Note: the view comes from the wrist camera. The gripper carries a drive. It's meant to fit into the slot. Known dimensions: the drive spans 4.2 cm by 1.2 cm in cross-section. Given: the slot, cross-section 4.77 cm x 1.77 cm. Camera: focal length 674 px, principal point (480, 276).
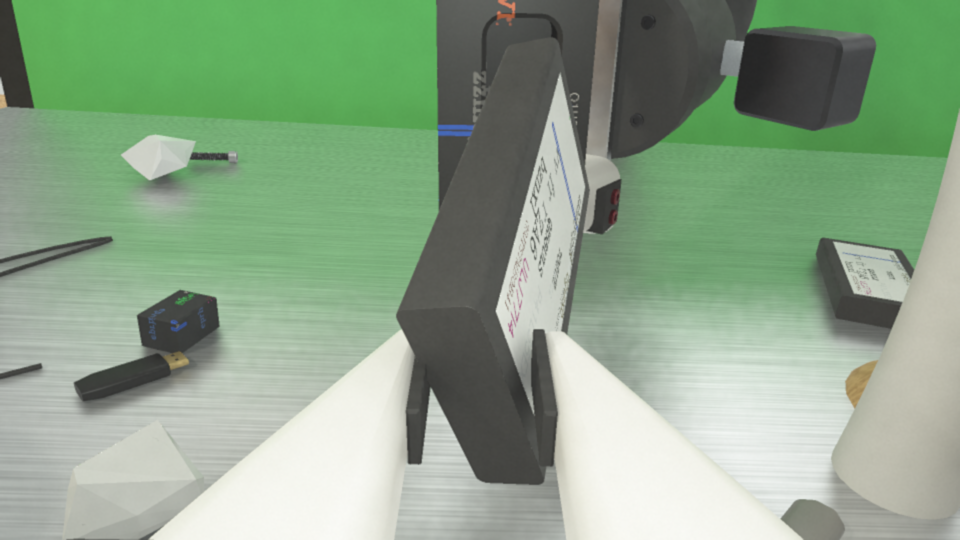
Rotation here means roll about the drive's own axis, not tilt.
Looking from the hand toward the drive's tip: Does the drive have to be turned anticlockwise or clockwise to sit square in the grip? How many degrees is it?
clockwise, 17 deg

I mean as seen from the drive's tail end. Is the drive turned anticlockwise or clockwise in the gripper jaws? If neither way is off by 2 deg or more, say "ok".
anticlockwise

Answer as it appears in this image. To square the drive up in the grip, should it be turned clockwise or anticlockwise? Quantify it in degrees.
clockwise, 17 deg
